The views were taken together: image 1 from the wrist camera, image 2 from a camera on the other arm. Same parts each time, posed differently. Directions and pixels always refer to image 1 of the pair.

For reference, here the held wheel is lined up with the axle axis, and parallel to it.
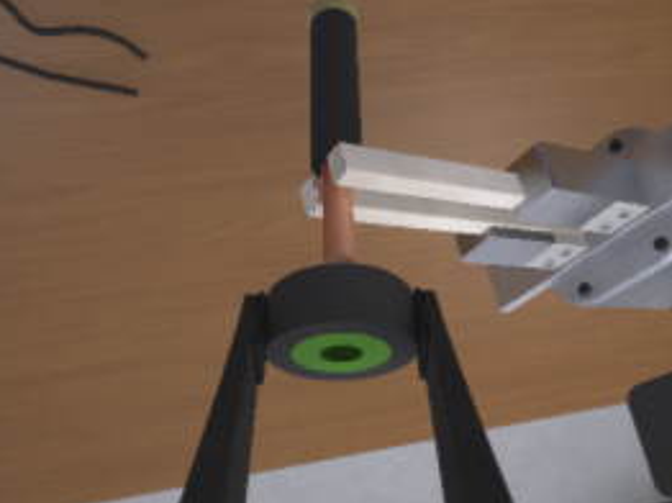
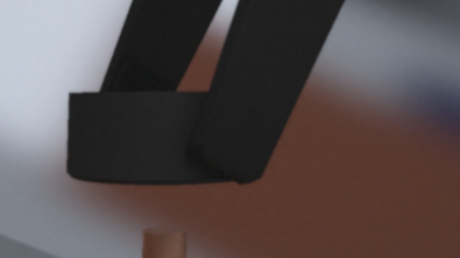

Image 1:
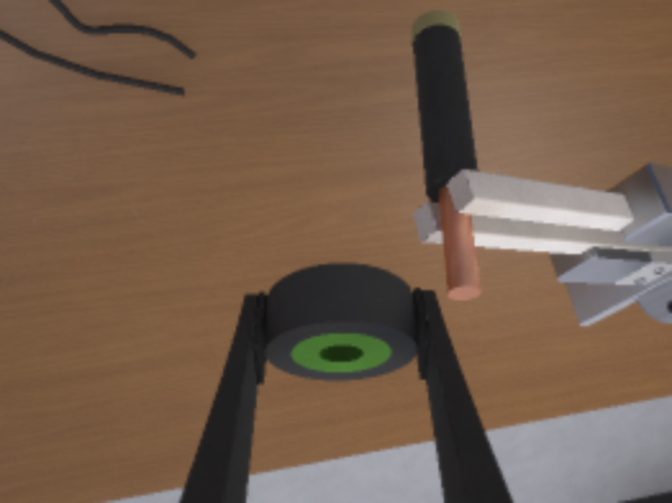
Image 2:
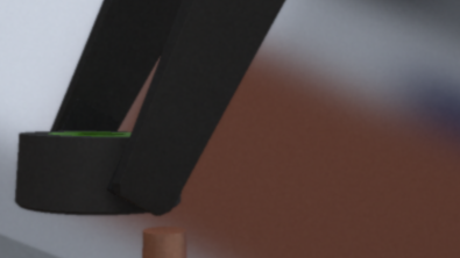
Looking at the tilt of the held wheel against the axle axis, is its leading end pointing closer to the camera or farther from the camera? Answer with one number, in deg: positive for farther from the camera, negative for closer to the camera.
1
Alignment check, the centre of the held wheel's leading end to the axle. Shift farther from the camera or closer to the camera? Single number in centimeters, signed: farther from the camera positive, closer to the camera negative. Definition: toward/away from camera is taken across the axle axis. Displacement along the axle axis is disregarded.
0.42
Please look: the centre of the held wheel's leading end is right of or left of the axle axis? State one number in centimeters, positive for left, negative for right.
3.13
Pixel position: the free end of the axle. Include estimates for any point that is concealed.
(464,293)
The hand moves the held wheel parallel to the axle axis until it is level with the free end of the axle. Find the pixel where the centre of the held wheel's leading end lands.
(339,293)
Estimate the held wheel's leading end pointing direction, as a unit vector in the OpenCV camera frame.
[-0.03, -0.88, 0.48]

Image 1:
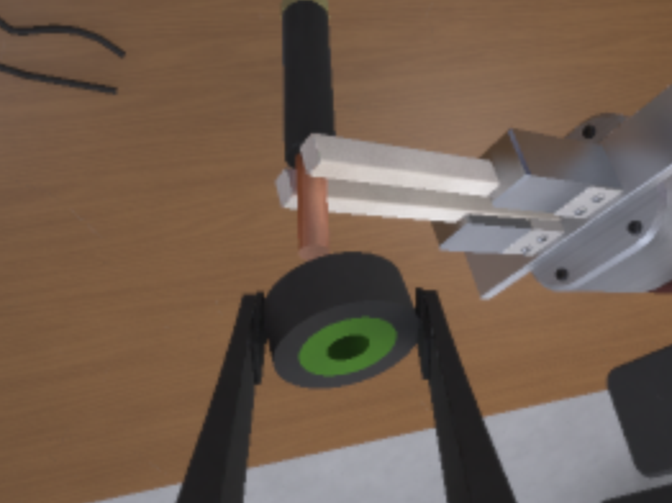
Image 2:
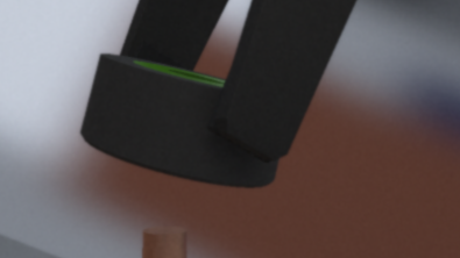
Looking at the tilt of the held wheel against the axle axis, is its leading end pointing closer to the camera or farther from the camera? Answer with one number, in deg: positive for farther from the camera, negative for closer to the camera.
9
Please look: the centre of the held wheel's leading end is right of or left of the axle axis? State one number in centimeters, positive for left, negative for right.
-0.42
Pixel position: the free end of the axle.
(314,253)
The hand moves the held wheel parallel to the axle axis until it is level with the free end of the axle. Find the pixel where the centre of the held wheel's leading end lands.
(330,252)
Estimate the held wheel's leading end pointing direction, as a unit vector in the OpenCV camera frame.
[-0.25, -0.77, 0.59]

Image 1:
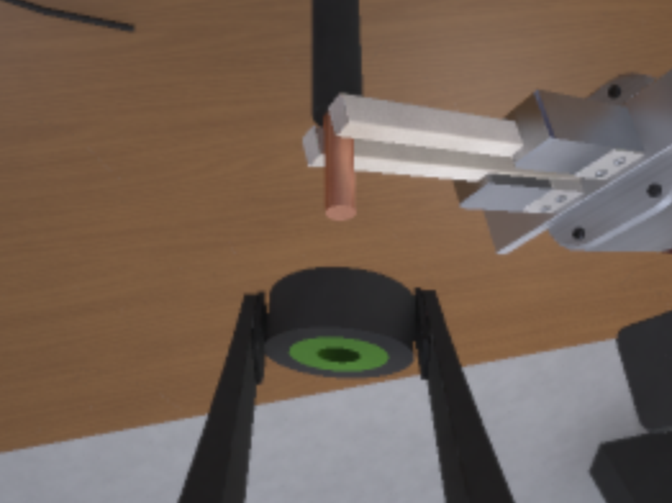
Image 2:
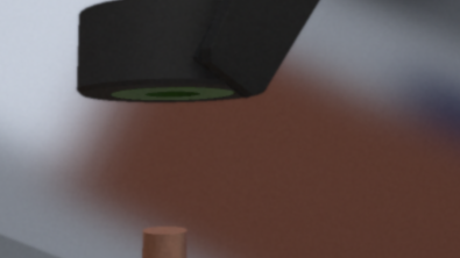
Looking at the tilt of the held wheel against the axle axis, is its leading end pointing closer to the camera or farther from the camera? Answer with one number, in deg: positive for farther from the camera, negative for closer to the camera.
2
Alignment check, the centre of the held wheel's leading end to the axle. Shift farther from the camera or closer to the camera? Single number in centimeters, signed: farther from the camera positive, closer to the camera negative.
0.16
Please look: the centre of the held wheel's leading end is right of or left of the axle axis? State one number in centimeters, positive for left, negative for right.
0.00
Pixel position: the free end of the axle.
(340,213)
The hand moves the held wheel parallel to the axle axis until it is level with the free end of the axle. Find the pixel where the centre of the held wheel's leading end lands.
(340,210)
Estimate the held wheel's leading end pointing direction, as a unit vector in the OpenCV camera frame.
[0.06, -0.90, 0.43]
